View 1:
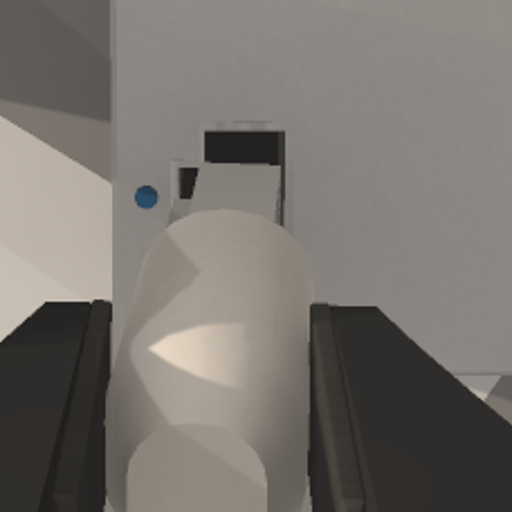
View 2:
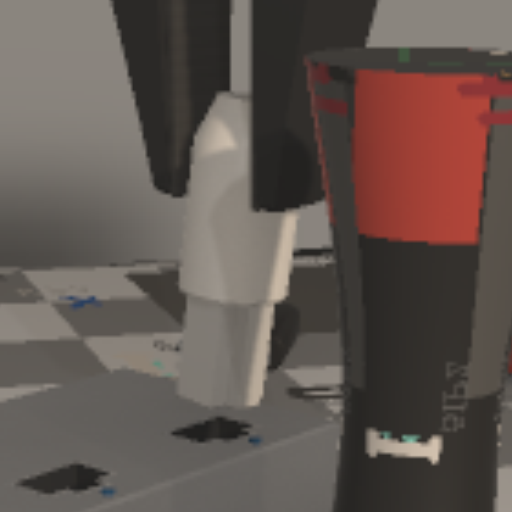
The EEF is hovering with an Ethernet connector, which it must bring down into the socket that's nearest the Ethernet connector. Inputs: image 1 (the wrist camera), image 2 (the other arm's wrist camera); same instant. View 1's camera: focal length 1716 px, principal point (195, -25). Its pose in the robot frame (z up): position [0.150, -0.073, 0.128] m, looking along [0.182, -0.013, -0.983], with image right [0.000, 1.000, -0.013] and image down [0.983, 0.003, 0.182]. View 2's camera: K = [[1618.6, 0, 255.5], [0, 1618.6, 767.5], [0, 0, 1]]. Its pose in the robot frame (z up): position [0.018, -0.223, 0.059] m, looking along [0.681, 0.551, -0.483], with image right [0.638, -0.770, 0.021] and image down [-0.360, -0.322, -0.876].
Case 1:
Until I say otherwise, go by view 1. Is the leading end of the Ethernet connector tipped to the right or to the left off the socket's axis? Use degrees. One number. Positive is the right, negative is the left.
4
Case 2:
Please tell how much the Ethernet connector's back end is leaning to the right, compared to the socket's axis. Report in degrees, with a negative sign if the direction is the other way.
-4
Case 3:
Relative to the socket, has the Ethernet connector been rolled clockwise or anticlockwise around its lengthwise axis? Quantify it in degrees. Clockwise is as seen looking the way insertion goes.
1° clockwise
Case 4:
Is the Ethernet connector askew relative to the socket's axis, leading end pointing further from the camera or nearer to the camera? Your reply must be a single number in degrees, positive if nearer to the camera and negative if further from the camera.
4
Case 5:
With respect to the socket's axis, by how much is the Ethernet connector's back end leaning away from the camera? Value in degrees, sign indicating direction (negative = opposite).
4
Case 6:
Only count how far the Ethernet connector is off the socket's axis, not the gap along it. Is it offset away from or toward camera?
Away
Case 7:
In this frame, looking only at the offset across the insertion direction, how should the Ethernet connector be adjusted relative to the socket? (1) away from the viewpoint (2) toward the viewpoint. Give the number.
2
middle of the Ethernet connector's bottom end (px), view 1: (239, 227)
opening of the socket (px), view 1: (244, 196)
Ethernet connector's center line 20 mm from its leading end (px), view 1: (222, 339)
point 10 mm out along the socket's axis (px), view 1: (246, 235)
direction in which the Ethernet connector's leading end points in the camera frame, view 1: [0.09, -0.26, 0.96]
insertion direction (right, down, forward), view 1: [0.01, -0.18, 0.98]
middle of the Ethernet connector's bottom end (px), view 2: (219, 398)
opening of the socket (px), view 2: (211, 429)
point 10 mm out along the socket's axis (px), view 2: (211, 362)
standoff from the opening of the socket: 4.6 mm
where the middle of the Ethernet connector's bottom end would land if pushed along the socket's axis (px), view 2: (219, 428)
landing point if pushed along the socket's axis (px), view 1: (239, 210)
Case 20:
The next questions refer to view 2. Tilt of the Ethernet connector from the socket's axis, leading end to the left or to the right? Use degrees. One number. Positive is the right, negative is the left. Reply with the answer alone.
-6
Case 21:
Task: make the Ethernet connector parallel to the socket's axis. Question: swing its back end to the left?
yes
